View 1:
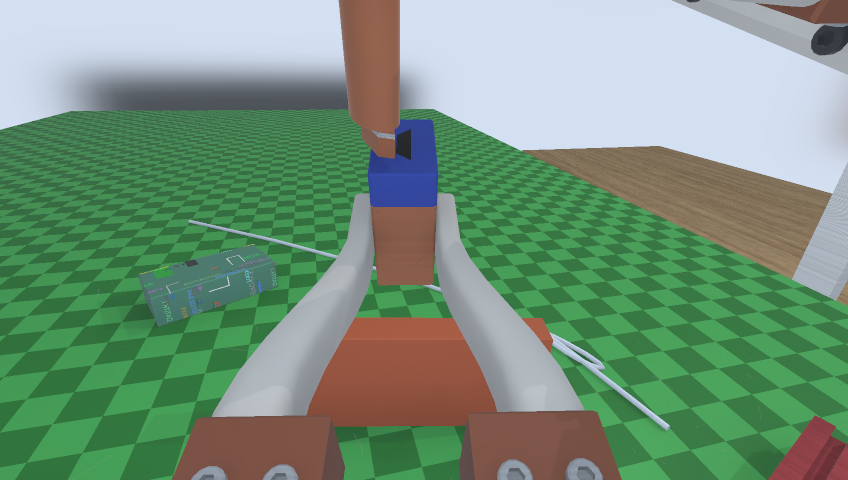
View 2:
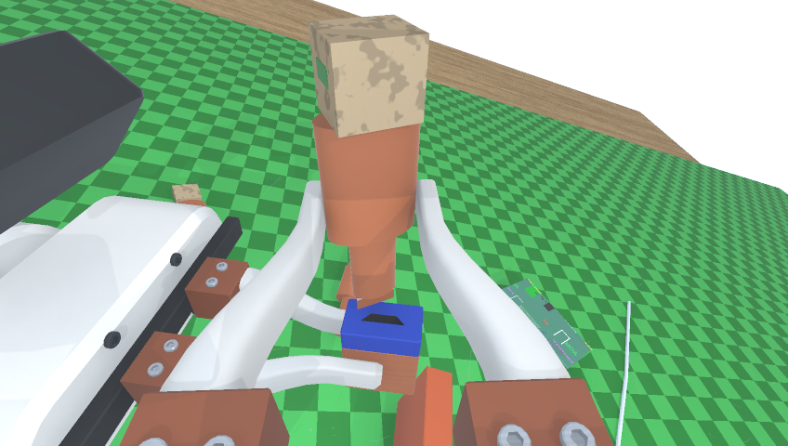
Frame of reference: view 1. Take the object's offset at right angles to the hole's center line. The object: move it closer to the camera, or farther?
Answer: Farther

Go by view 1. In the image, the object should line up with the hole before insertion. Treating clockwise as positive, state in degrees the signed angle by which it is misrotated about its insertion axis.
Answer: -29°

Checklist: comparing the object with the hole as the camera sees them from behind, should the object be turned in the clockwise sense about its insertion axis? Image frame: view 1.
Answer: Yes

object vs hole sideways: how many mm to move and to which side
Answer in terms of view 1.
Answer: 6.0 mm, right

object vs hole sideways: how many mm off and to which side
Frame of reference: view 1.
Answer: 6.0 mm, left

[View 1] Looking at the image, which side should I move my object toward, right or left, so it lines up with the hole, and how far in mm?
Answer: Right, 6.0 mm
